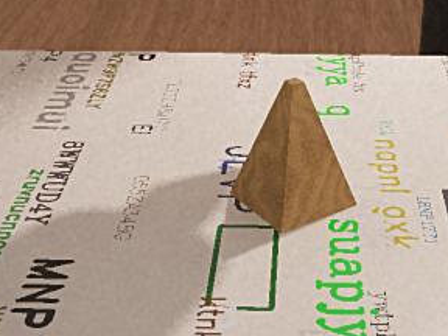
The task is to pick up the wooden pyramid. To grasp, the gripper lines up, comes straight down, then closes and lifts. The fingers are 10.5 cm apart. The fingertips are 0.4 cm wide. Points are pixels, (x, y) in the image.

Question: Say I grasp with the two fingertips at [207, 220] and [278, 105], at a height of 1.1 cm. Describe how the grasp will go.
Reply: A finger catches its edge, and pushes it aside.
